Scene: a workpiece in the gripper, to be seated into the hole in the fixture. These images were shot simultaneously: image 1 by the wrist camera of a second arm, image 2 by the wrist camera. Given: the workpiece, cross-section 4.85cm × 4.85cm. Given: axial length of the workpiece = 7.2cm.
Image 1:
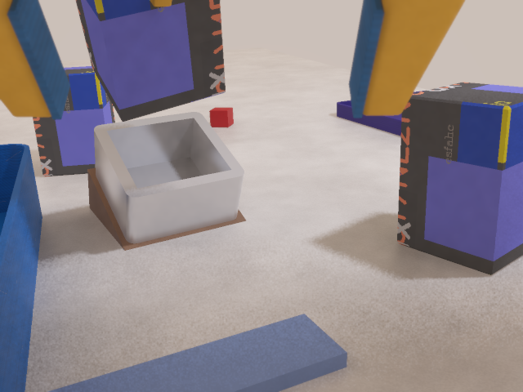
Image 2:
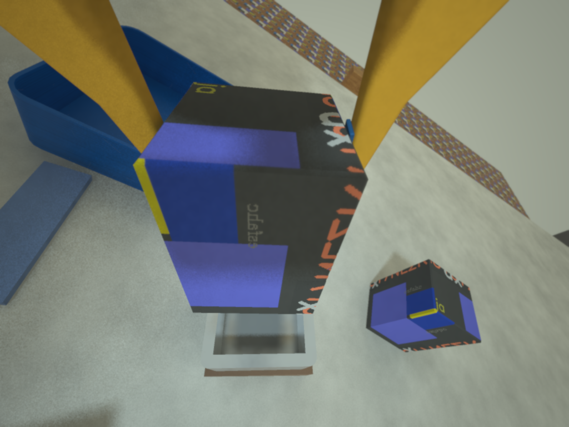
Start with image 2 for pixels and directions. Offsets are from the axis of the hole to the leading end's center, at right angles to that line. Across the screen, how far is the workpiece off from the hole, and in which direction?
2.1 mm to the left
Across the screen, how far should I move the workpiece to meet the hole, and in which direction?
2.1 mm to the right
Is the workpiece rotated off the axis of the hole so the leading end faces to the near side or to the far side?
Near side
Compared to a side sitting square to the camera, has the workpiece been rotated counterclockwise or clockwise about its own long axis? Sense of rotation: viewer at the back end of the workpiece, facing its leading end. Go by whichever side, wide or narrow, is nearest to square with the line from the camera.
Clockwise
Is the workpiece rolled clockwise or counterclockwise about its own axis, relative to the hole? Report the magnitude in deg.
1° clockwise
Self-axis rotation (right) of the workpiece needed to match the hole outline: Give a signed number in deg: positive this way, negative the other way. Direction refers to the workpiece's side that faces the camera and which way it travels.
+1
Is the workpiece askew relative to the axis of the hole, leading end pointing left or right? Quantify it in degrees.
1° left
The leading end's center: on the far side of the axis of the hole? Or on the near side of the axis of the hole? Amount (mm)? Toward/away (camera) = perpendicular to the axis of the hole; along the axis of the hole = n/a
8.7 mm to the far side
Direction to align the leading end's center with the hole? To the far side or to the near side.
Near side
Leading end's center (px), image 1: (157, 81)
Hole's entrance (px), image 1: (168, 149)
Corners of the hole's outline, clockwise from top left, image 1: (106, 130), (193, 117), (231, 169), (137, 188)
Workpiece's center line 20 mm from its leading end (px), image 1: (151, 42)
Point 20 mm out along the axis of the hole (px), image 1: (170, 117)
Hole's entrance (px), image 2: (261, 306)
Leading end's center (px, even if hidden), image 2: (257, 264)
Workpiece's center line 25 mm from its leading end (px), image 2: (258, 230)
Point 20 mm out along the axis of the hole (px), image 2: (261, 296)
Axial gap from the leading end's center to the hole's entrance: 43.0 mm
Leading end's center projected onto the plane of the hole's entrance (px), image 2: (257, 291)
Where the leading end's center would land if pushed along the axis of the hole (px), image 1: (154, 155)
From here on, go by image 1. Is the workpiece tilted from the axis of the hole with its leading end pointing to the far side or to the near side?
Far side
